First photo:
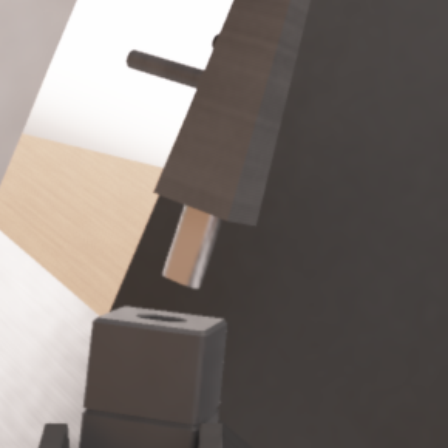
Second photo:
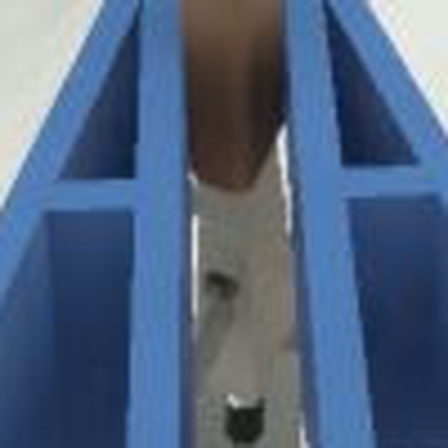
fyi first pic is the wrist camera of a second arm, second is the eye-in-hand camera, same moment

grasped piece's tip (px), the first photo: (181, 281)
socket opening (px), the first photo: (162, 318)
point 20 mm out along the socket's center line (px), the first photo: (183, 112)
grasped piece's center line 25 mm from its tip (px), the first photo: (260, 36)
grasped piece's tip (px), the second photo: (247, 385)
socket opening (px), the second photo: (244, 415)
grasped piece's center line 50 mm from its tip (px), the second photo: (233, 32)
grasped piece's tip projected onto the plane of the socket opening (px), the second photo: (248, 396)
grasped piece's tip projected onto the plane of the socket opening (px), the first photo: (177, 320)
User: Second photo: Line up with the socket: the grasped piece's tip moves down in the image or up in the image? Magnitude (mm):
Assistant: down, 1.5 mm
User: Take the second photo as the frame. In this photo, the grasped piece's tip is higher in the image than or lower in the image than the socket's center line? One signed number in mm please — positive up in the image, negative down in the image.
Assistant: 1.5
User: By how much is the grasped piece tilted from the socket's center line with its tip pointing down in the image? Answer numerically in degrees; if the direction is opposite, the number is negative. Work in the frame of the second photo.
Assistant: 12.5
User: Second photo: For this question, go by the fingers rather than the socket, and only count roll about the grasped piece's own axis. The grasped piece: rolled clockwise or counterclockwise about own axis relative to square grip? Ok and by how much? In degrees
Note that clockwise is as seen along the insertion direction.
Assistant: clockwise, 25.7°
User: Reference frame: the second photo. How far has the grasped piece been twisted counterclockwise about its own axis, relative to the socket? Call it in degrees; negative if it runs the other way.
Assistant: -18.8
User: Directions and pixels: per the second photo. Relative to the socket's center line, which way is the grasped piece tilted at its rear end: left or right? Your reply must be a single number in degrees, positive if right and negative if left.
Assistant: -0.3
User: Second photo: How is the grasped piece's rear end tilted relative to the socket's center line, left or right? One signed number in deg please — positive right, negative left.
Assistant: -0.3
